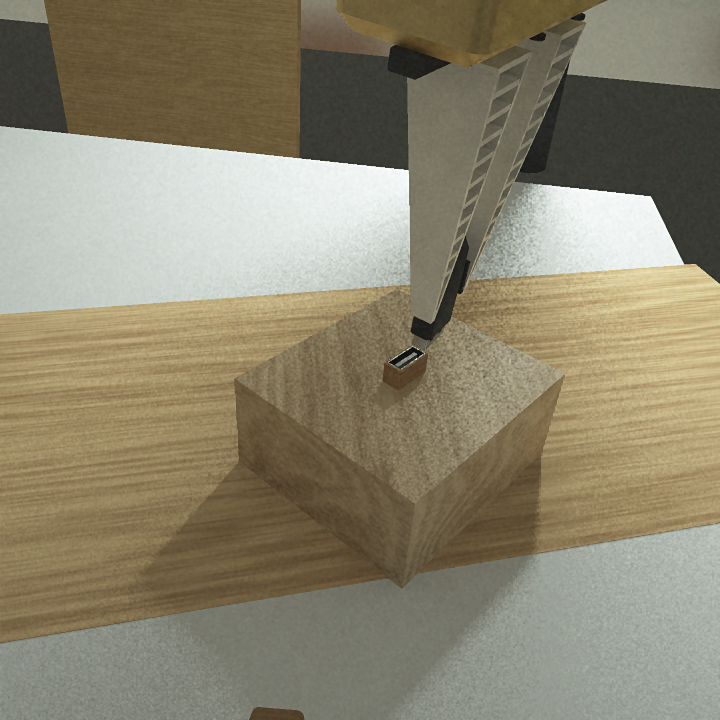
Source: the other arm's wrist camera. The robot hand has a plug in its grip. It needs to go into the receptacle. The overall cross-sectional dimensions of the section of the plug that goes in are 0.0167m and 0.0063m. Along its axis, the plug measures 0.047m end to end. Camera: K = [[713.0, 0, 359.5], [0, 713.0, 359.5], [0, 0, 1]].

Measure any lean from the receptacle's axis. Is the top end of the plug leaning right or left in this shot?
Right.
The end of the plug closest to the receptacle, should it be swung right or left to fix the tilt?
It should be swung right.
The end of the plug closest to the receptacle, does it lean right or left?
It leans left.
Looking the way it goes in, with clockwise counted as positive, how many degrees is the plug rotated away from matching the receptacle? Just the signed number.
-10
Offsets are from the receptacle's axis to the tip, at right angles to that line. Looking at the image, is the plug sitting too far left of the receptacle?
No
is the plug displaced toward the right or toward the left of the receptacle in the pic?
toward the right
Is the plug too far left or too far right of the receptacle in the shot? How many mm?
Right, 7.8 mm
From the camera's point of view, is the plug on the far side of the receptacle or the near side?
The near side
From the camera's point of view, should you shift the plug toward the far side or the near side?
The far side
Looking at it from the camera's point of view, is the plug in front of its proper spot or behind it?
front
